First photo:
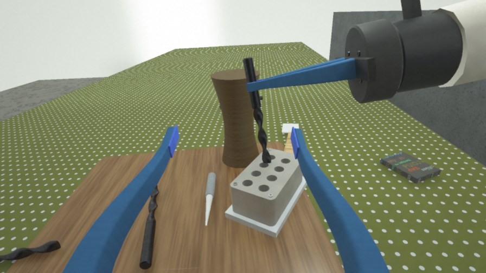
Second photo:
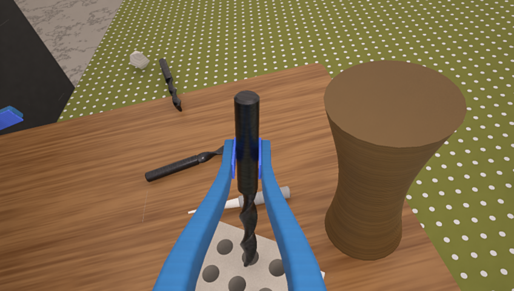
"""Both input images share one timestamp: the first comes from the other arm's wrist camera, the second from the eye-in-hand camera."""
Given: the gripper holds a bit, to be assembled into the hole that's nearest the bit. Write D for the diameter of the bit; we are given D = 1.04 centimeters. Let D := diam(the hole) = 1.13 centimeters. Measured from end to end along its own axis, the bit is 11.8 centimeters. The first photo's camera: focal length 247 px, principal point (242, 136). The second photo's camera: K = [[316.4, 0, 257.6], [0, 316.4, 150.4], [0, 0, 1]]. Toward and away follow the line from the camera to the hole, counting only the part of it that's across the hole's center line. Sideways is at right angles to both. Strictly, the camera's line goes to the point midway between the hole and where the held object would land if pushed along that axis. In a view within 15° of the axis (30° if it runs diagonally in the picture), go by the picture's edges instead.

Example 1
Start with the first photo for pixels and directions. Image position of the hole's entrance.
(263, 165)

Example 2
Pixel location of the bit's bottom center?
(267, 162)

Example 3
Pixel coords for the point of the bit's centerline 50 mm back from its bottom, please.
(259, 121)

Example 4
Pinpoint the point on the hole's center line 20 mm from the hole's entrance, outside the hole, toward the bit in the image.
(263, 150)

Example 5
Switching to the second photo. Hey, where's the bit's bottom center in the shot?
(248, 260)

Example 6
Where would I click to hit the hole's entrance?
(250, 256)

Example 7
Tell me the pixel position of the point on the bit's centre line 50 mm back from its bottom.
(248, 208)

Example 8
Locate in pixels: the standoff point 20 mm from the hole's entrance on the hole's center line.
(245, 243)

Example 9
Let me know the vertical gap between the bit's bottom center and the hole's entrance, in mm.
3.8 mm

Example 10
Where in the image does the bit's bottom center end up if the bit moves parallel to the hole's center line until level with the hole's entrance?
(249, 262)

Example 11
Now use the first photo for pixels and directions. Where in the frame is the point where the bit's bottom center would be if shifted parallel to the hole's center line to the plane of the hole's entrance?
(267, 165)

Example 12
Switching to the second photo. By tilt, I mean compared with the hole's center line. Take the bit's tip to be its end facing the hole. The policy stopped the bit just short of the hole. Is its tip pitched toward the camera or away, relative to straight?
Its tip is pitched toward the camera.

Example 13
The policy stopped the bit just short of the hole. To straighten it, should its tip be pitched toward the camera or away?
Its tip should be pitched away from the camera.

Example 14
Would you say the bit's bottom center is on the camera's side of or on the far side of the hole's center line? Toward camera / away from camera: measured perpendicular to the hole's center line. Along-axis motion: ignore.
Camera's side

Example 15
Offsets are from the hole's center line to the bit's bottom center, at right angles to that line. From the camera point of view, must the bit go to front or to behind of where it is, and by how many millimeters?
To behind, 3.4 mm

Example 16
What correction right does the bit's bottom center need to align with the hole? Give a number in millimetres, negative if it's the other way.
+1.8

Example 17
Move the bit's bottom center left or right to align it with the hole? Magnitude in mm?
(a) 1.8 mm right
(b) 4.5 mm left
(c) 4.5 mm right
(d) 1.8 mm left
a
